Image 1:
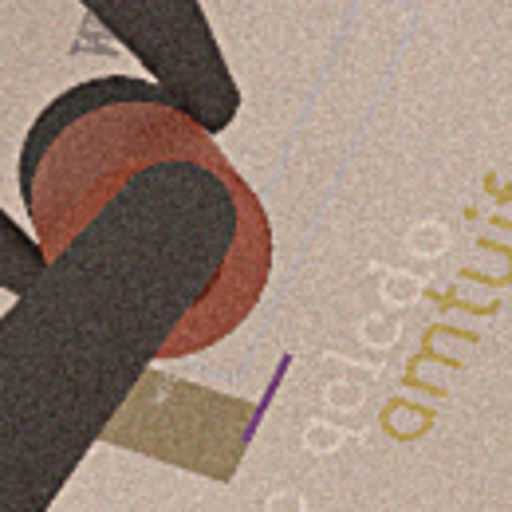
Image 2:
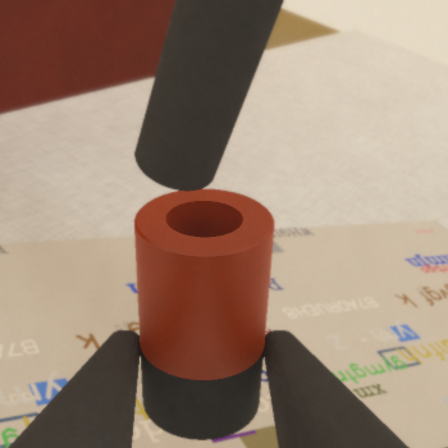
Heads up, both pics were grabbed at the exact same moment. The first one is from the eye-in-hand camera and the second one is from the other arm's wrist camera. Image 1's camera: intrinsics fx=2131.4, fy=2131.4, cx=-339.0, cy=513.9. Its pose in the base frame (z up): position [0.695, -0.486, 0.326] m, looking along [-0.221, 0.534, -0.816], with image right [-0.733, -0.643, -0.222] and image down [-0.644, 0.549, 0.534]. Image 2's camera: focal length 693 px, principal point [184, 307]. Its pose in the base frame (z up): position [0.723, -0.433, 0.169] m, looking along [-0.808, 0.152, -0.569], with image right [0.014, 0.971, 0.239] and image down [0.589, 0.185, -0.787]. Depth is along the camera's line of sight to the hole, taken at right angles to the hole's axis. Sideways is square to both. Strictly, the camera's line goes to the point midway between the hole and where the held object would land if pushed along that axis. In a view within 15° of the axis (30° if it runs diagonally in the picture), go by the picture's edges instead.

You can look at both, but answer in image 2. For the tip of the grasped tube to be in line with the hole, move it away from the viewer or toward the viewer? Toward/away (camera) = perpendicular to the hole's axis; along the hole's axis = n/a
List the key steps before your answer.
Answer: Image 2: tip at [175, 162], hole at [204, 218]
Image 1: tip at [175, 219], hole at [164, 259]
Let g be the gap along the axis, d the offset away from image 2's camera, and s the offset to the right in image 2
s ≈ -4.4 mm
In image 2 it looks 7.9 mm out along the axis: 0.88 g + 0.47 d + 0.01 s = 7.9
In image 1 it looks -2.9 mm out along the axis: 0.33 g + 0.92 d + 0.21 s = -2.9
Solving: g = 12.6 mm, d = -6.7 mm
So: away
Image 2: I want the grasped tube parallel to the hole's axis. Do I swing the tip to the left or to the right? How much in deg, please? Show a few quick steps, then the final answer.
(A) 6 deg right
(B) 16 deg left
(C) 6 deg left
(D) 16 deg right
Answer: Tip at [175, 162]
20 mm back along its center line: [217, 35]
If it were straight, that would be at [174, 13]
The difference has a component of 43.3 px to the right
At about 8.09 px/mm, that's 43.3 / 8.09 = 5.4 mm
Its rear end leans asin(5.4 / 20) = 16° that way, so its tip points to the left
So: D
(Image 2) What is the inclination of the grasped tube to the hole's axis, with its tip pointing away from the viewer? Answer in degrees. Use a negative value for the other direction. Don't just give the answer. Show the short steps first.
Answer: If it were straight, the grasped tube would be seen about 67° from end-on
It's seen about 53° from end-on
Its rear end leans 67 - 53 = 14° toward the viewer, so its tip points away from the viewer
So: 14
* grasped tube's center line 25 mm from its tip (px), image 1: [114, 294]
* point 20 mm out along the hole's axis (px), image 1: [198, 319]
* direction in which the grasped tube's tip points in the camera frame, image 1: [0.41, -0.38, 0.83]
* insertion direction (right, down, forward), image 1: [0.05, -0.40, 0.92]
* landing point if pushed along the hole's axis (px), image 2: [176, 238]
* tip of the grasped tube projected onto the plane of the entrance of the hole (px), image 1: [154, 187]
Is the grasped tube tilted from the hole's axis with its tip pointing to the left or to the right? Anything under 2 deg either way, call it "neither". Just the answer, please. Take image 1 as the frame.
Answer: right
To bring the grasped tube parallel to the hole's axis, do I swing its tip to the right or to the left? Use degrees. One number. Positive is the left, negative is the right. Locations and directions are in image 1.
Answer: 18
